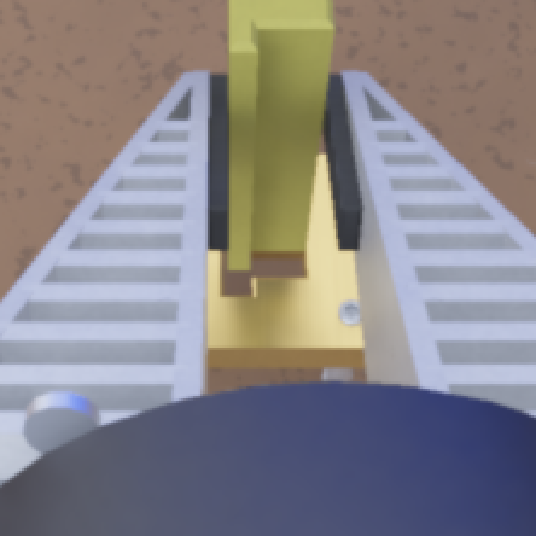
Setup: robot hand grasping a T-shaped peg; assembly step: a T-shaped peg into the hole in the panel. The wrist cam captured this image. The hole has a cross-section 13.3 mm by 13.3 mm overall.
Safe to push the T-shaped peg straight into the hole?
Yes. It's lined up and straight, so push it straight in.

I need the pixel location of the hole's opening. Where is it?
x=264, y=256

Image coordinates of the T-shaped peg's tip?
x=266, y=237

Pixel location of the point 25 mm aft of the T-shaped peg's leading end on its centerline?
x=272, y=149

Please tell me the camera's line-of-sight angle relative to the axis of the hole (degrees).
28

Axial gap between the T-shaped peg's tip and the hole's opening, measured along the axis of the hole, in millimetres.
7 mm

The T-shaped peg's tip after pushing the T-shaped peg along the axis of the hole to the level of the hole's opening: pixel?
x=264, y=258

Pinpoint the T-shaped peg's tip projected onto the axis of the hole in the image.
x=266, y=235

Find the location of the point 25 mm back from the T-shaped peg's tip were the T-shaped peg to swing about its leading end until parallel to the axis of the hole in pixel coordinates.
x=272, y=149

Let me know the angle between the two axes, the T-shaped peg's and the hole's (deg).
0
